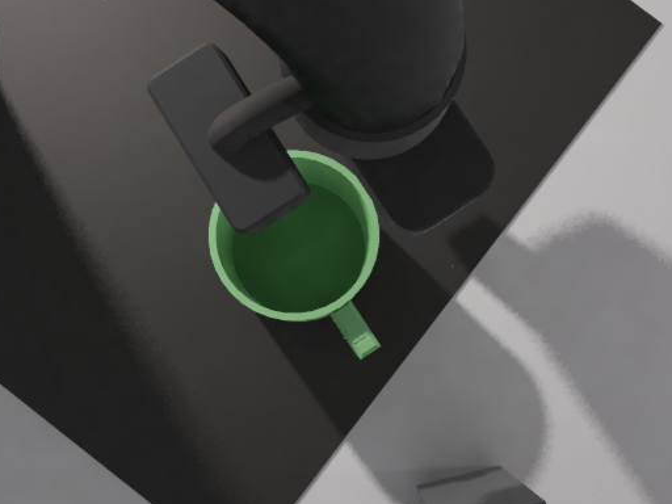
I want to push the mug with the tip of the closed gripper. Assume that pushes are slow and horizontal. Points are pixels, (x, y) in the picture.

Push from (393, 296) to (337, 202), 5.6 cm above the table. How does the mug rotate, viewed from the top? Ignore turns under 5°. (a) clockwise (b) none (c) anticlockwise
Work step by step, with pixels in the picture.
In the picture, it goes mostly up.
The center of mass is at (302, 252).
The push's line passes right of the center of mass.
Pushing up, right of the center of mass, turns it counterclockwise.
Answer: c
